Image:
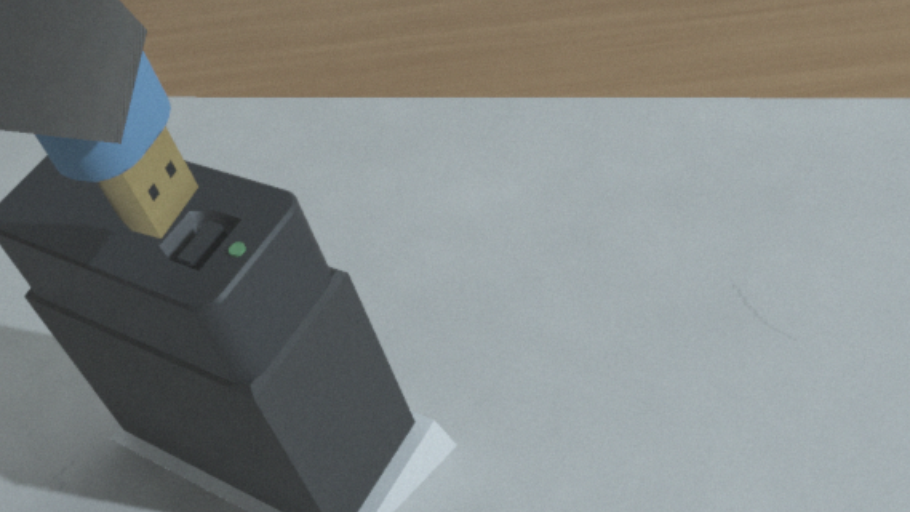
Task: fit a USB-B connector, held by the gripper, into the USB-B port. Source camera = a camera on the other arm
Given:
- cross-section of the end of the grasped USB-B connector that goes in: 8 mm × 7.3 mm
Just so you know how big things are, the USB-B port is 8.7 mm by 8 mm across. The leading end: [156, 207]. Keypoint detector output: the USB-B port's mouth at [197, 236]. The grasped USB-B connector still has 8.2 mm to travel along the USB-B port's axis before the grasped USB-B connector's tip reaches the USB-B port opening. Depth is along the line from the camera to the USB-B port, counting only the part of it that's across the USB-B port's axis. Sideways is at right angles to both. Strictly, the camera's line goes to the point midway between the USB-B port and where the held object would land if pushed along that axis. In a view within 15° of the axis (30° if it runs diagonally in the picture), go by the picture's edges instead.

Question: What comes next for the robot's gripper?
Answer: Swing the USB-B connector's rear end 3 degrees farther from the camera, pivoting on its leading end. Twist it 6 degrees clockwise, as seen from its rear end. Shift the USB-B connector 2.4 mm right and 1.5 mm farther from the camera. Then push it straight in.
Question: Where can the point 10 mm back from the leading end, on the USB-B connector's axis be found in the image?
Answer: [122, 149]
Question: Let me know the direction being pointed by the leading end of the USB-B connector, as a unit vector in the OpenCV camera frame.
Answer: [0.27, 0.70, 0.66]
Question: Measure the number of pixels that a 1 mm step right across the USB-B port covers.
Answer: 8.2
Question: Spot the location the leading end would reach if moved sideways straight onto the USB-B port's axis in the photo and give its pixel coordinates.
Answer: [171, 190]
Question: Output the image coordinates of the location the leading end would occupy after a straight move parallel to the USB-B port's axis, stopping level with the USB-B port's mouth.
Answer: [183, 253]
